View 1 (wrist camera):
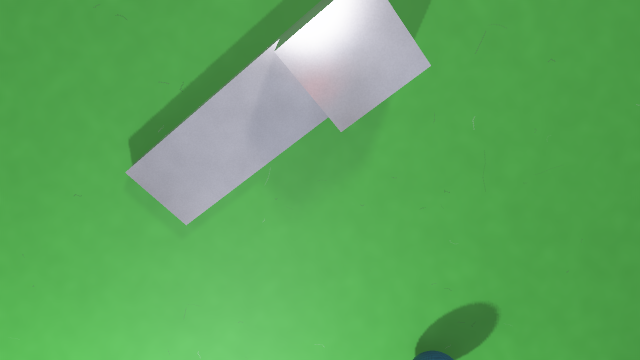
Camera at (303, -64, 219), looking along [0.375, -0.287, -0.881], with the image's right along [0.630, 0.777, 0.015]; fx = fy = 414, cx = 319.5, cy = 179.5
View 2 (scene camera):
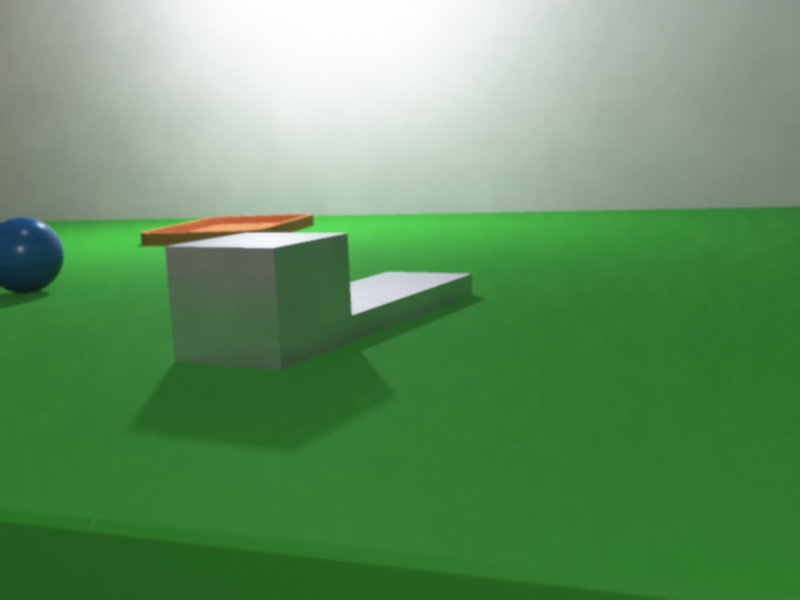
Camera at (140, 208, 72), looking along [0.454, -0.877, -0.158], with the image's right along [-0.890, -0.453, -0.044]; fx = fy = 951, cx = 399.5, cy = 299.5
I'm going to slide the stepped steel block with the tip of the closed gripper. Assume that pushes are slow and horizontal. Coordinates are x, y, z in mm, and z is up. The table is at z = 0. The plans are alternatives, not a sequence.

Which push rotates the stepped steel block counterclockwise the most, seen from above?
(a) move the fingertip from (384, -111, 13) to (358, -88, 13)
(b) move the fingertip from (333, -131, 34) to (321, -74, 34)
(a)
